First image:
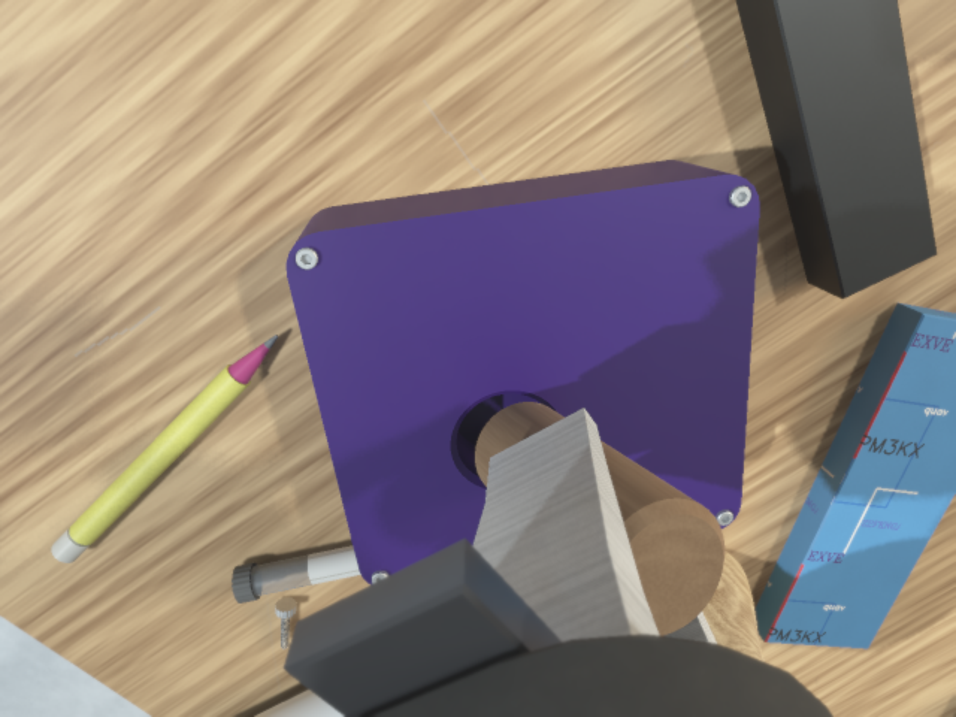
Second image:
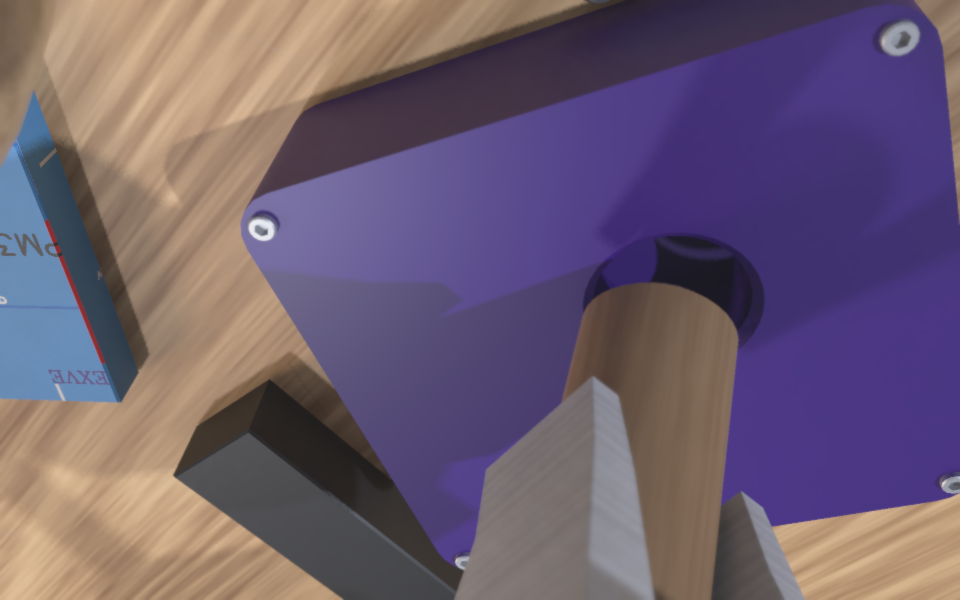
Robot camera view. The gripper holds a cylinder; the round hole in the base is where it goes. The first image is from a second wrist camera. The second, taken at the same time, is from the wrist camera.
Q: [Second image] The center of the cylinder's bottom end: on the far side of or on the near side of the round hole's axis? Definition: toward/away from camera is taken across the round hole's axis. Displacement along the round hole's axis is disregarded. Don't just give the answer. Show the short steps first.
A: The second image: tip at (659, 326), round hole at (672, 307)
The first image: tip at (519, 448), round hole at (508, 442)
Let g be the gap along the axis, d the offset away from the second image's camera, and s the offset to the right in the second image
s ≈ -2.5 mm
In the second image it looks 3.0 mm out along the axis: 0.62 g + 0.79 d + 0.01 s = 3.0
In the first image it looks 2.4 mm out along the axis: 0.53 g - 0.8 d - 0.28 s = 2.4
Solving: g = 4.1 mm, d = 0.6 mm
Answer: far side
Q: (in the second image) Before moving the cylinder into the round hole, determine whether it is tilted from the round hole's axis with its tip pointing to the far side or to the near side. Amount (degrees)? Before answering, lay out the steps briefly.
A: Tip at (659, 326)
20 mm back along its center line: (642, 422)
If it were straight, that would be at (667, 407)
The difference has a component of 16.7 px to the far side
At about 4.57 px/mm, that's 16.7 / 4.57 = 3.7 mm
Its tail end leans asin(3.7 / 20) = 11° that way, so its tip points to the near side
Answer: near side, 11°
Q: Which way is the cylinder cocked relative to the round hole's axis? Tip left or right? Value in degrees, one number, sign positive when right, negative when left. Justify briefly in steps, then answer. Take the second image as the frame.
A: Tip at (659, 326)
20 mm back along its center line: (642, 422)
If it were straight, that would be at (667, 407)
The difference has a component of 26.3 px left
At about 6.45 px/mm, that's 26.3 / 6.45 = 4.1 mm
Its tail end leans asin(4.1 / 20) = 12° that way, so its tip points right
Answer: +12
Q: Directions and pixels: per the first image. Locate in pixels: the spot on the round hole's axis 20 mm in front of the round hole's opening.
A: (521, 484)
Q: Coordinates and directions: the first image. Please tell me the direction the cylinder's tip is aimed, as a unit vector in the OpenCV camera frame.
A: [-0.33, -0.20, 0.92]
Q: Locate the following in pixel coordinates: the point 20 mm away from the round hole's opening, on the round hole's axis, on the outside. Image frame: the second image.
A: (681, 384)
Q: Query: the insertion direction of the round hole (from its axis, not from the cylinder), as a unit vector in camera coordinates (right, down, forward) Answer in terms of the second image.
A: [0.10, -0.61, 0.79]
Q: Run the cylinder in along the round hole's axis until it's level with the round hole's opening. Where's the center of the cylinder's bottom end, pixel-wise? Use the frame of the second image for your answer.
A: (658, 311)
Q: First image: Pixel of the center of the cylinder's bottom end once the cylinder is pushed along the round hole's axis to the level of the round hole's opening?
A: (517, 440)
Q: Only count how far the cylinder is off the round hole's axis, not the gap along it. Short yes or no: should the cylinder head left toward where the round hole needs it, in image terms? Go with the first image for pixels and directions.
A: Yes
